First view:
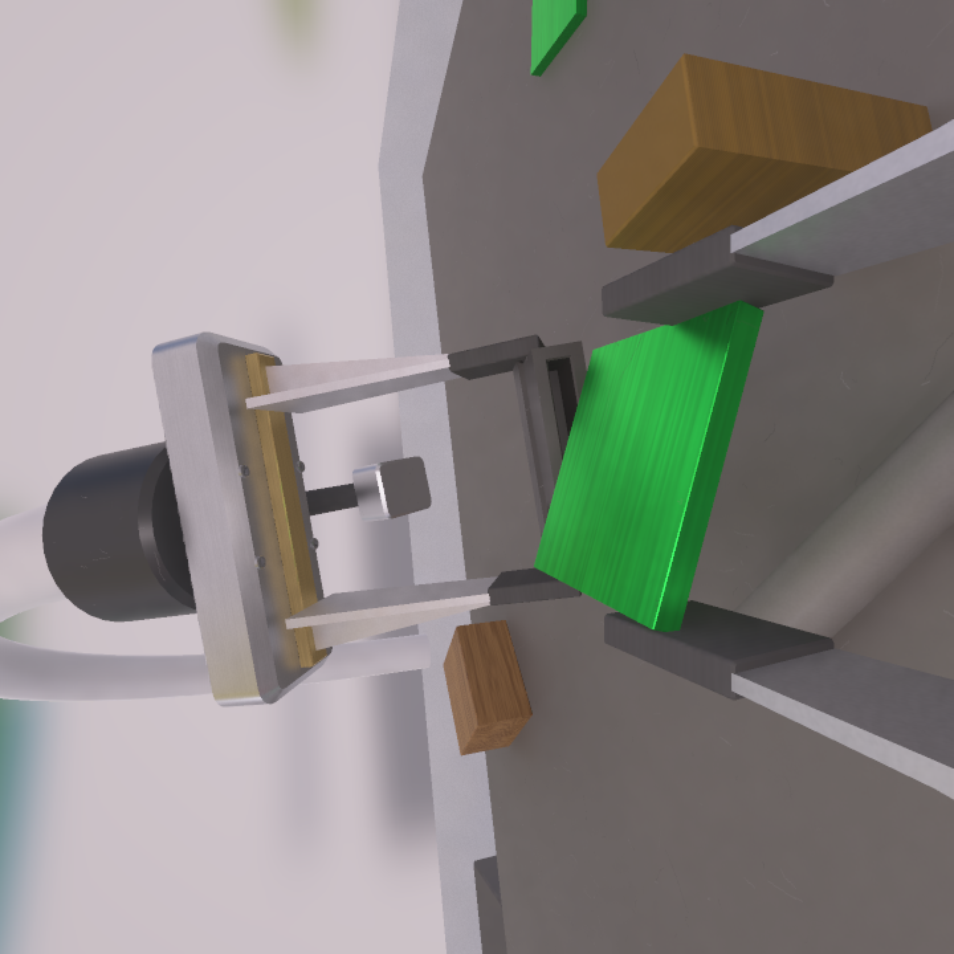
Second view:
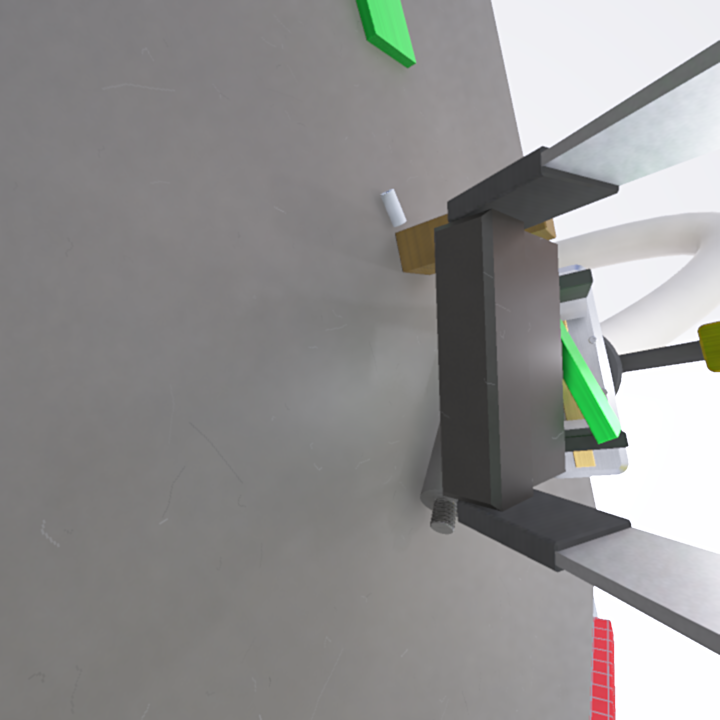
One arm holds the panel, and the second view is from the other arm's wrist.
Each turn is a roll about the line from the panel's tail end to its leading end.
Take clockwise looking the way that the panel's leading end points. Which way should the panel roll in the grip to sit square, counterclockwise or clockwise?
counterclockwise

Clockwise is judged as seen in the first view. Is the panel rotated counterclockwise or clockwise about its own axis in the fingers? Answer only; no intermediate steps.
clockwise

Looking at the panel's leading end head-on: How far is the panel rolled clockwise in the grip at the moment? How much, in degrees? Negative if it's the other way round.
-16

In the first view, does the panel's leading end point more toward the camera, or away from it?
away

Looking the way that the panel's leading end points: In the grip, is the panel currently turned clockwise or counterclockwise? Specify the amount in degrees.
clockwise, 16 degrees
